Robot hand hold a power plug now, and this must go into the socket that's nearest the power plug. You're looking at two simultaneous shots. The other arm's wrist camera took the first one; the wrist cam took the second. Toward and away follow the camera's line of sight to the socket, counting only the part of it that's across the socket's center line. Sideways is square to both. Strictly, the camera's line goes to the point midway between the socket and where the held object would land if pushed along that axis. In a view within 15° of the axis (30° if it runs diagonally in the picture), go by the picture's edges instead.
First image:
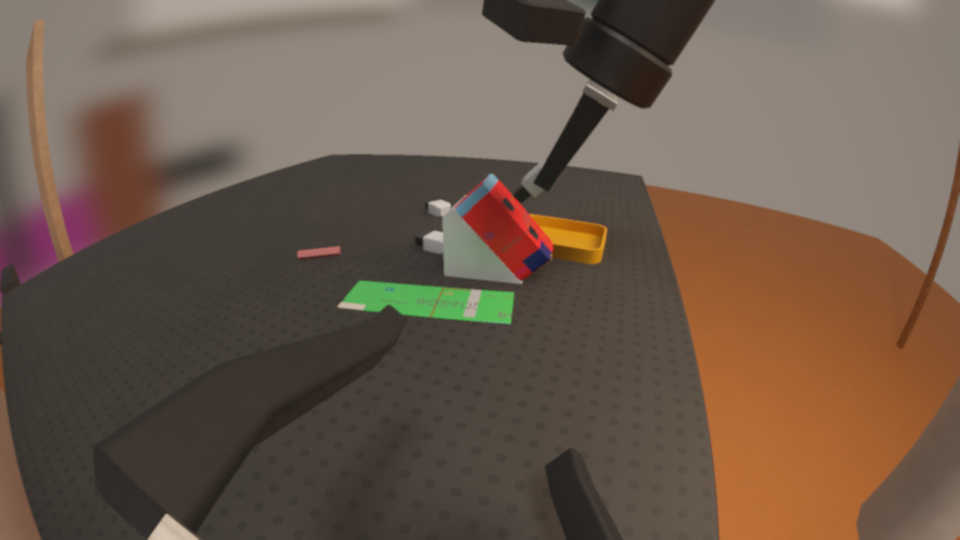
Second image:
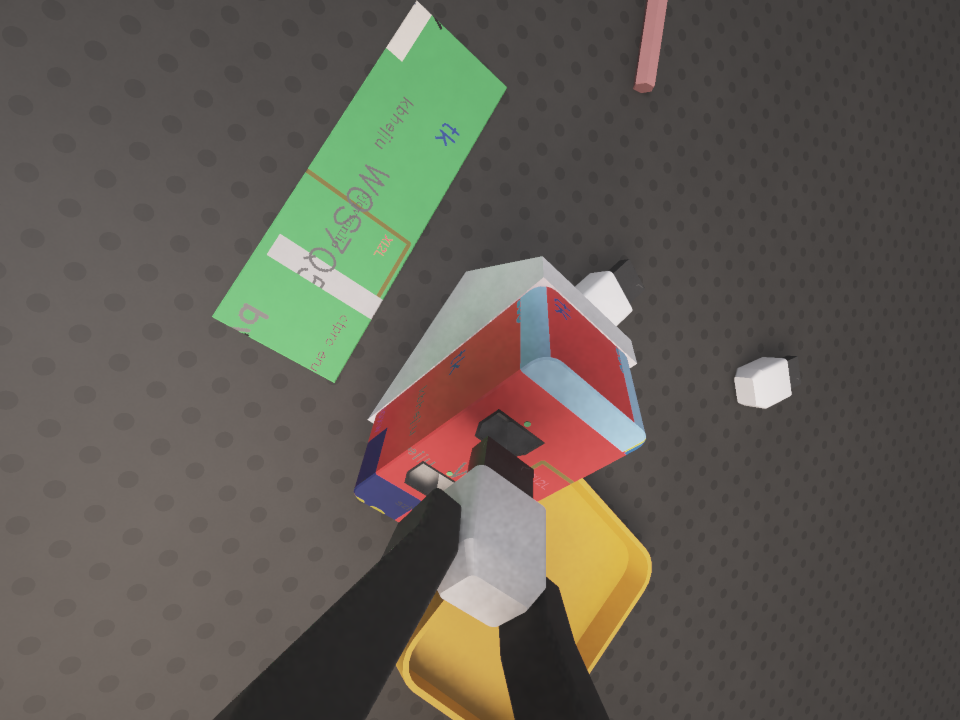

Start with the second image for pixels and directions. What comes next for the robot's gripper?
Tilt the power plug's back end 2° to the right and 6° away from the viewer, pivoting on its tip. Turn it 3° clockwise, as seen from its back end. Move the power plug 2.1 mm to the right and 2.8 mm away from the viewer. Then guide it straight in.
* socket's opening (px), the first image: [508, 204]
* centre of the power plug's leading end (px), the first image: [518, 197]
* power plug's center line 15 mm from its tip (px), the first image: [530, 186]
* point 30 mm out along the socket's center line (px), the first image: [534, 183]
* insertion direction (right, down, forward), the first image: [-0.72, 0.55, 0.43]
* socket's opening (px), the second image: [506, 436]
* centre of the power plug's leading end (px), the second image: [498, 462]
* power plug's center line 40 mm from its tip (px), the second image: [484, 594]
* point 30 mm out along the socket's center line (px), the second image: [503, 525]
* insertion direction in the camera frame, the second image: [0.06, -0.64, 0.77]
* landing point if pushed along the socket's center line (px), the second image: [499, 430]
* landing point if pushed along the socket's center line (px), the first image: [507, 205]

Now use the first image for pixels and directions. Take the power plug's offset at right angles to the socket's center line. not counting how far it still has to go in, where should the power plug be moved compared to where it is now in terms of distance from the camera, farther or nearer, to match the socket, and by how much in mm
farther, 3.5 mm
